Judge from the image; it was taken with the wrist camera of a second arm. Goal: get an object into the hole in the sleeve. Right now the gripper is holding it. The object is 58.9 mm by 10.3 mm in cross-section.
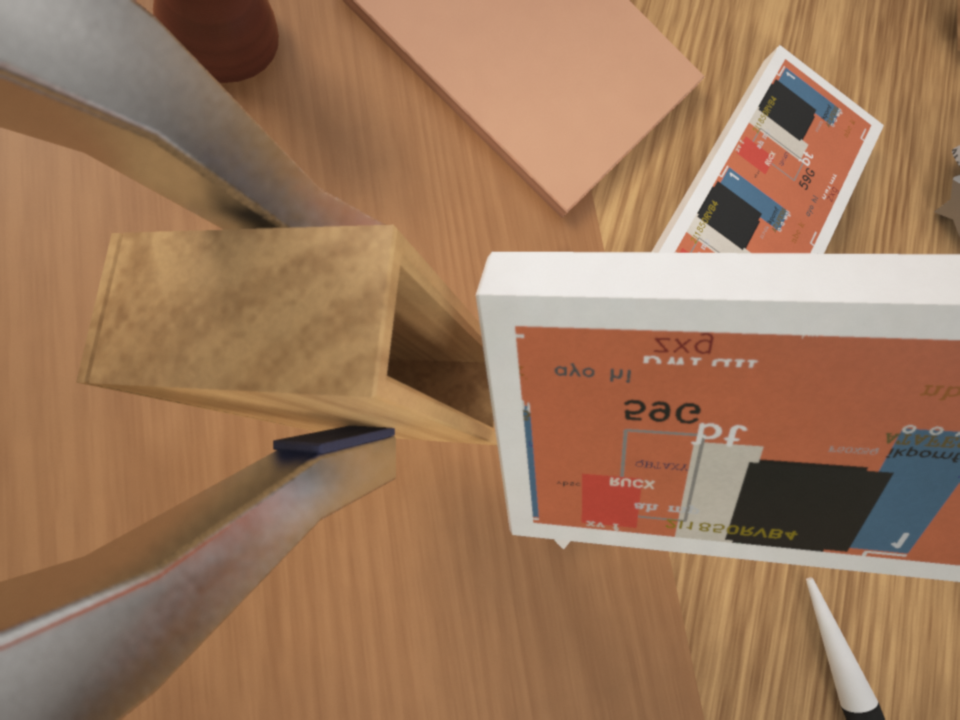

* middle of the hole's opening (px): (462, 366)
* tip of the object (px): (500, 415)
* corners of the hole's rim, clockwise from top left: (403, 261), (502, 363), (497, 428), (389, 374)
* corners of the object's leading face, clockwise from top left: (487, 257), (516, 491), (509, 530), (475, 295)
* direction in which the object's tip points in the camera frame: [-0.98, -0.04, 0.20]
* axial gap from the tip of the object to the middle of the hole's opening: 9.0 mm
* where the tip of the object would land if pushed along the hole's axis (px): (450, 412)
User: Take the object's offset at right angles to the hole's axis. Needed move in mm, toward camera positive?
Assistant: -6.1 mm
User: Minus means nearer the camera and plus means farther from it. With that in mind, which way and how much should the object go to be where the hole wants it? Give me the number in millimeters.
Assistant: +6.1 mm
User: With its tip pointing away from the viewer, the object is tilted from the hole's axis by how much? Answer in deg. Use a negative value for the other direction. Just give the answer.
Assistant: -2.8
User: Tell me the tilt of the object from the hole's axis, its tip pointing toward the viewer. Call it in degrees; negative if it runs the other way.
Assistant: 2.8
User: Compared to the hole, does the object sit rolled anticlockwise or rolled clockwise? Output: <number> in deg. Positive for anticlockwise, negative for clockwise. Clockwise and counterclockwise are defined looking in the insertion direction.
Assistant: -34.6
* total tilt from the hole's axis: 2.9 deg
